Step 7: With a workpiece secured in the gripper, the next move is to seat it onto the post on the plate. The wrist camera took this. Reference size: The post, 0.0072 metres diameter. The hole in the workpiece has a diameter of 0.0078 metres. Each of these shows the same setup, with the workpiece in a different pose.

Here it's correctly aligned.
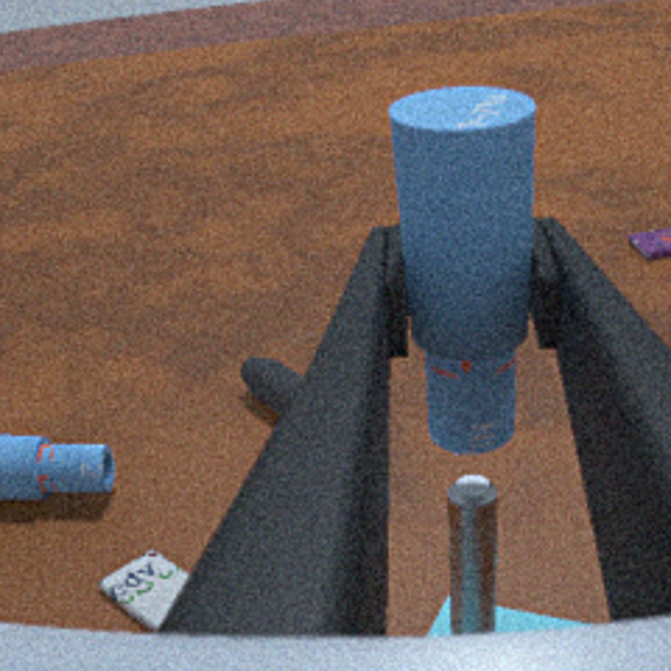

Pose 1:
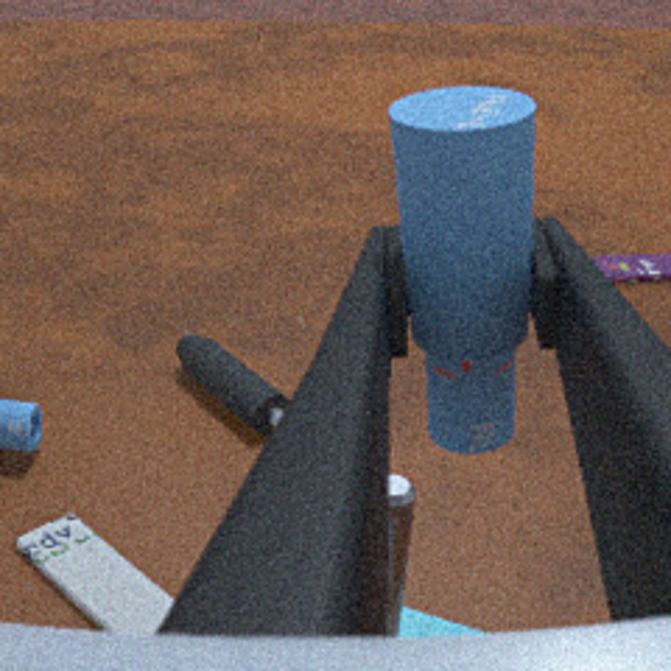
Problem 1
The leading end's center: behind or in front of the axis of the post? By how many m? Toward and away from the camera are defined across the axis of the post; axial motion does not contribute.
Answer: 0.0013 m in front
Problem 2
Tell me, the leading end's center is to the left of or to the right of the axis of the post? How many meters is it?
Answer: 0.0102 m right
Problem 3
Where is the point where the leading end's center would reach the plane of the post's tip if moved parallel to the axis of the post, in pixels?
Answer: (461, 498)
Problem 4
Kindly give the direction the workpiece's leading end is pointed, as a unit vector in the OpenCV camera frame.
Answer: [0.07, 0.95, 0.30]

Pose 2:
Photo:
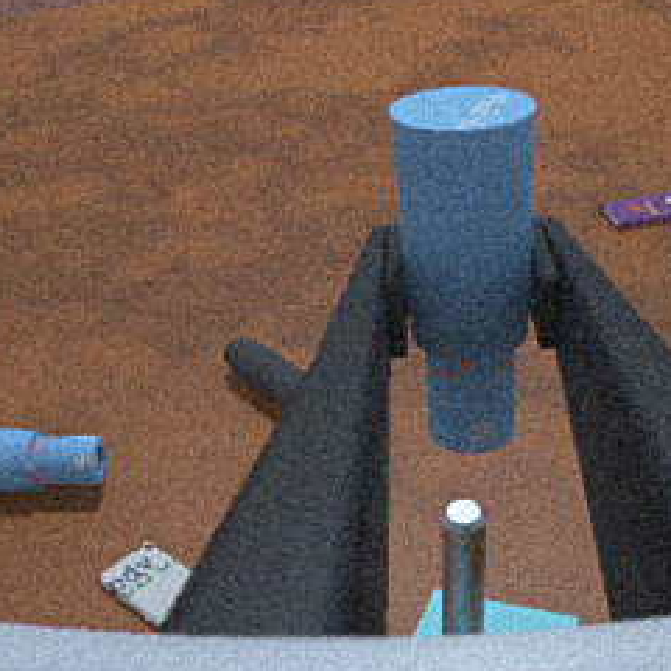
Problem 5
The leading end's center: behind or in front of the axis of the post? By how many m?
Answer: 0.0032 m in front
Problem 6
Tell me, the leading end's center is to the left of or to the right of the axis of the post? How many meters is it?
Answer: 0.0011 m right
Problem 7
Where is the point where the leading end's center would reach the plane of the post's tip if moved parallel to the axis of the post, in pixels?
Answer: (471, 526)
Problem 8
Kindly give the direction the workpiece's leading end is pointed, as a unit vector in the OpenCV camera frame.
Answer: [0.07, 0.95, 0.30]

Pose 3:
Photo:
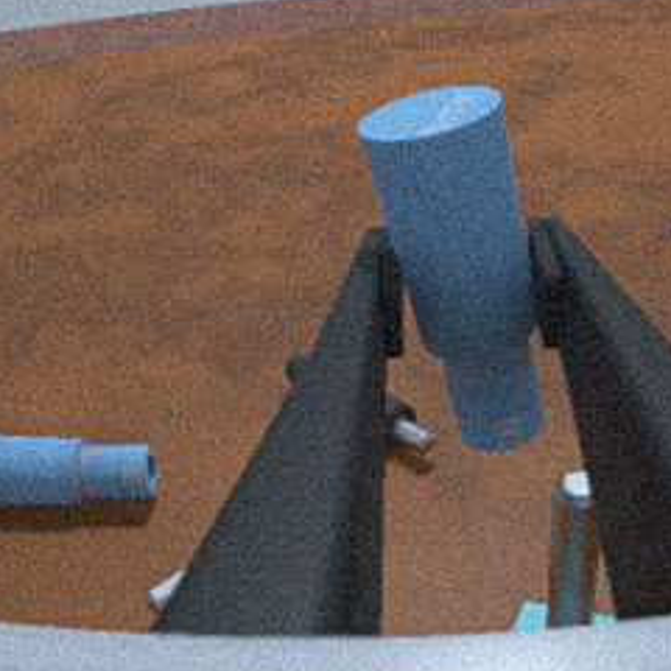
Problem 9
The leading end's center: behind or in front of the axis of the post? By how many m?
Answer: 0.0071 m behind
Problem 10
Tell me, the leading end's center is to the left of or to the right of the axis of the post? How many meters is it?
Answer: 0.0108 m left
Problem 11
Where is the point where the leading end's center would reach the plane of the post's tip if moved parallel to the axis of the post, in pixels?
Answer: (502, 451)
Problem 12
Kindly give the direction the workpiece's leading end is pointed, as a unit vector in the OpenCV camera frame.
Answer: [0.25, 0.93, 0.28]

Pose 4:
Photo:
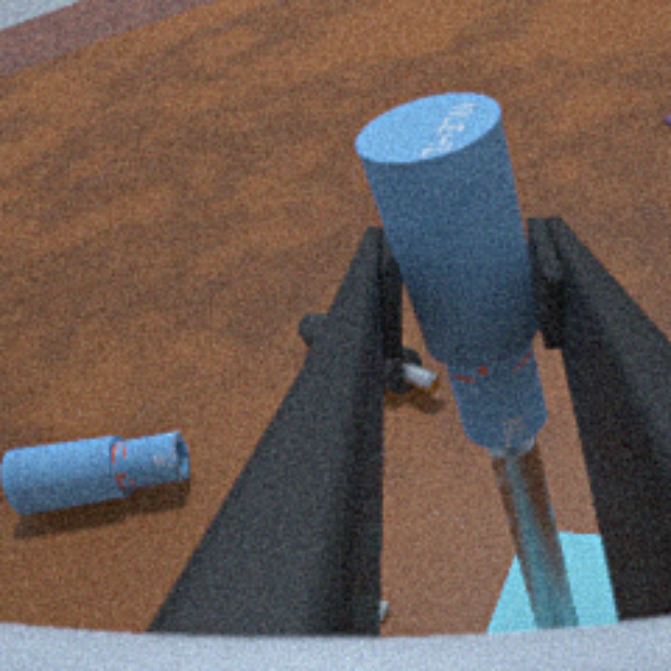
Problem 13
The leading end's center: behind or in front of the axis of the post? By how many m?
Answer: 0.0000 m
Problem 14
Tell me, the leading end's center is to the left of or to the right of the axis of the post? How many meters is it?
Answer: 0.0000 m
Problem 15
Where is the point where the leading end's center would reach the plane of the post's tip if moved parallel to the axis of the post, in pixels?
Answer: (509, 434)
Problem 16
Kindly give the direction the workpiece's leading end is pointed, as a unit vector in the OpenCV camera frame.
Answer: [0.27, 0.89, 0.37]

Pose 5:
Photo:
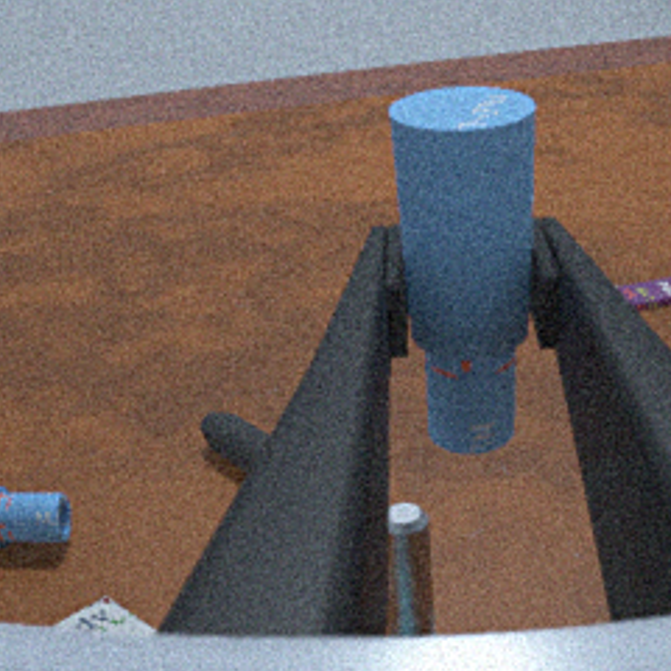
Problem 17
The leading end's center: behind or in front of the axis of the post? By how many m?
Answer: 0.0015 m behind
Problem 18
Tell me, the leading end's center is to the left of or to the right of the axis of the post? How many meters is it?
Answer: 0.0101 m right
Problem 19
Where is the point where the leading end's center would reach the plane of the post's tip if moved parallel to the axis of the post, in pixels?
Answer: (474, 502)
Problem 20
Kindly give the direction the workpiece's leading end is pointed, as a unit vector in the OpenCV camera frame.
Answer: [0.07, 0.95, 0.30]

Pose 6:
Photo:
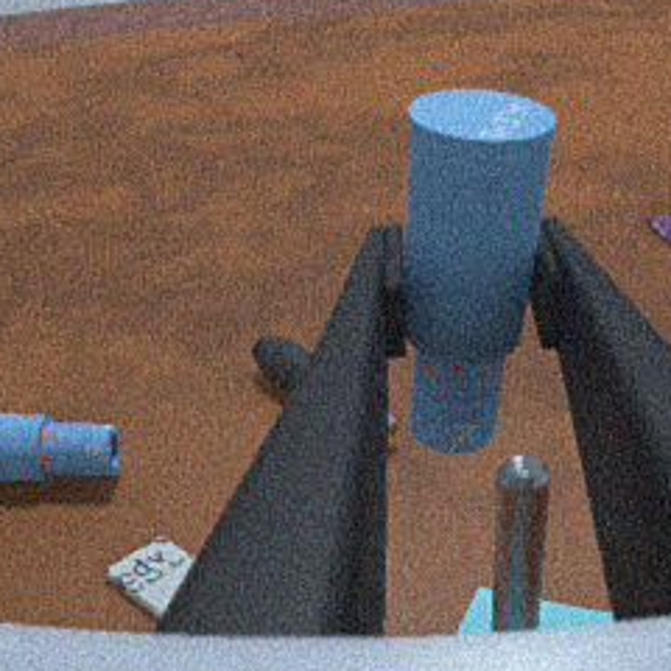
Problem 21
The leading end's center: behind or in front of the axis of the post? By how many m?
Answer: 0.0075 m behind
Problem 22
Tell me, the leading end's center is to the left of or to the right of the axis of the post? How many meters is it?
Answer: 0.0098 m left
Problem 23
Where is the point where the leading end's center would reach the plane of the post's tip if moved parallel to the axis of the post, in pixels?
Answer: (452, 433)
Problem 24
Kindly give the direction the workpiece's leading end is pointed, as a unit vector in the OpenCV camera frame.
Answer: [-0.03, 0.94, 0.35]

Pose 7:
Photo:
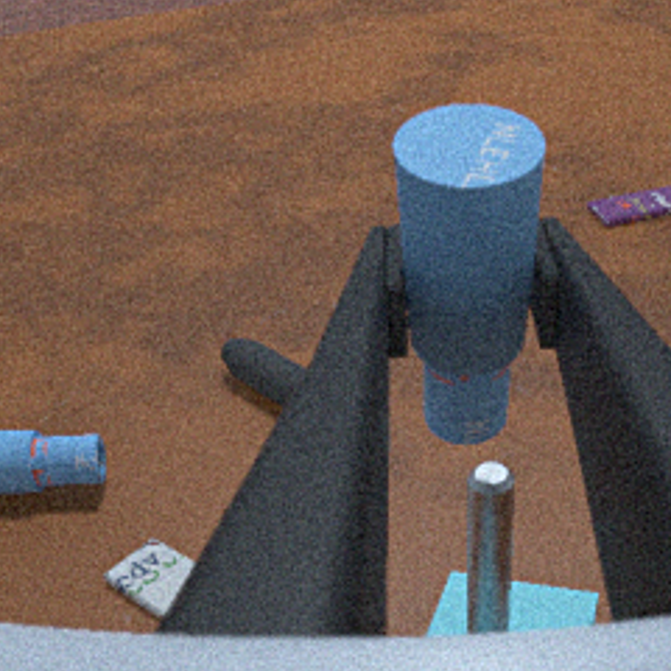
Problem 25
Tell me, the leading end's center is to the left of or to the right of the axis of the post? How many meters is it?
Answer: 0.0037 m left
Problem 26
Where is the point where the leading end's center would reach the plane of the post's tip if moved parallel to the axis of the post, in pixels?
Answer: (466, 474)
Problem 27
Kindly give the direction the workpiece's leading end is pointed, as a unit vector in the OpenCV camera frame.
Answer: [0.06, 0.85, 0.52]
